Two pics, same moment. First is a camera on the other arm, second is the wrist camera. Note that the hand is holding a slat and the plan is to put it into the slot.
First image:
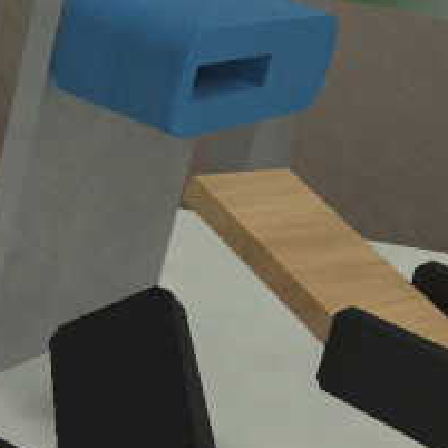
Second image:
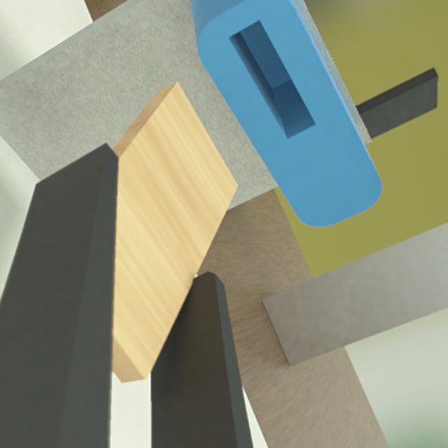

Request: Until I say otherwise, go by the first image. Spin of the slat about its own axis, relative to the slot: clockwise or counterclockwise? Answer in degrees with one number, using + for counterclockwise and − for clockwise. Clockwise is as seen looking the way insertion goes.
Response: 2
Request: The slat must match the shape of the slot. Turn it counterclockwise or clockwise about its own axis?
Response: Clockwise
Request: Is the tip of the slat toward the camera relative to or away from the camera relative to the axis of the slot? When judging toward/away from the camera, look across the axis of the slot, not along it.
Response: Away
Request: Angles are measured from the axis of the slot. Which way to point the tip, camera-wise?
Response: Toward the camera.
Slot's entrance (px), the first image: [231, 77]
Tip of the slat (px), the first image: [235, 182]
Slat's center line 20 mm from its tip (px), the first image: [292, 238]
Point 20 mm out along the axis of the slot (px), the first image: [309, 105]
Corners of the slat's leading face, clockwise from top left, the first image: [193, 175], [287, 167], [275, 188], [180, 197]
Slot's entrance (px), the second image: [274, 83]
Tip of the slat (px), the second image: [199, 139]
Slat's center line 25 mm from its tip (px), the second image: [168, 188]
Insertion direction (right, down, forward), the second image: [0.00, -0.64, 0.76]
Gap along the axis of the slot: 7.8 mm
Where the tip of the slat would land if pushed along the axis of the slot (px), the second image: [197, 123]
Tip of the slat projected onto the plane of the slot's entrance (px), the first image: [207, 170]
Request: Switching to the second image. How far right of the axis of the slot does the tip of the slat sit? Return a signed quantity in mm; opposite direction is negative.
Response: -22.2
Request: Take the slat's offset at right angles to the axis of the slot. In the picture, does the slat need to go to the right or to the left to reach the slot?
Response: It needs to go to the right.
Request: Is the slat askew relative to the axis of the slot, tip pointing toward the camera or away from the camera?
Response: Away
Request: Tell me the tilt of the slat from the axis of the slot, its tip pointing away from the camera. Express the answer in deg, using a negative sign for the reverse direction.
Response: 8
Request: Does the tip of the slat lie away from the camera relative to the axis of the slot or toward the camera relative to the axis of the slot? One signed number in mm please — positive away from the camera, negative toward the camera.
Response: 6.7
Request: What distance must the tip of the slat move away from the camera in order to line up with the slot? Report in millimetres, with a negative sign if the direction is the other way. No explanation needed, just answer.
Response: -6.7
